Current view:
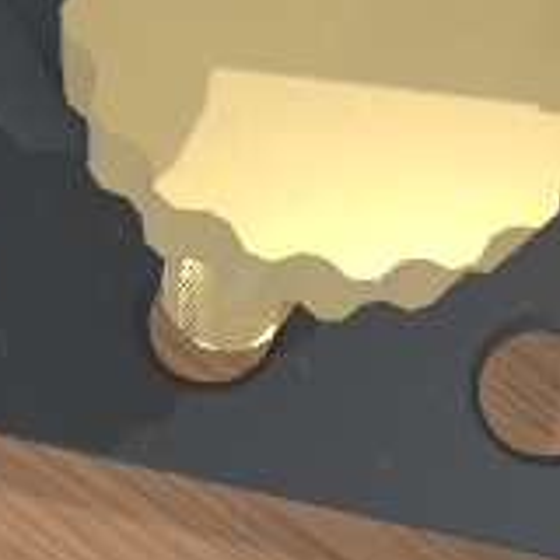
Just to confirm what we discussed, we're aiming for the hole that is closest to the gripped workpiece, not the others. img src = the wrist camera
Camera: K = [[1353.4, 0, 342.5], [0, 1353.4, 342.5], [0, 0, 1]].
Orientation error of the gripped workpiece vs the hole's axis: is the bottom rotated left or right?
Left

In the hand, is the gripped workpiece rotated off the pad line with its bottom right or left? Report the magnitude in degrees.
Left, 11°

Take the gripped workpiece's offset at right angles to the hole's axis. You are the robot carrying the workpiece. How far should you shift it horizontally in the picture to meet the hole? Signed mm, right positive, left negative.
-4.0 mm

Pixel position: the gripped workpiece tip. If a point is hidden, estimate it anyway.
(226, 289)

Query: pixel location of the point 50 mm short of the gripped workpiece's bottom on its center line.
(275, 182)

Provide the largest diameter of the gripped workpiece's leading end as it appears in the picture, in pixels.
121 px

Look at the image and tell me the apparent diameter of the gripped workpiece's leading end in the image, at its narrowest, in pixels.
115 px

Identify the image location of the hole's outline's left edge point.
(145, 316)

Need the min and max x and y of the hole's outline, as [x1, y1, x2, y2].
[145, 253, 275, 379]

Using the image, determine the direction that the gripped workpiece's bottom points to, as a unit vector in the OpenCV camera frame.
[-0.19, 0.21, 0.96]

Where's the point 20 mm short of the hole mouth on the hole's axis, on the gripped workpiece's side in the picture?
(197, 285)

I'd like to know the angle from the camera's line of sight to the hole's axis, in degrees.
14°

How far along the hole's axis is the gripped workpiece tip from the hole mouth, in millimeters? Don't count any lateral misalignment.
Can't tell exactly from nearly end-on: probably 6 to 29 mm. A side view would settle it.

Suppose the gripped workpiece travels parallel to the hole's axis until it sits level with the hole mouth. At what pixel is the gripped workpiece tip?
(235, 314)
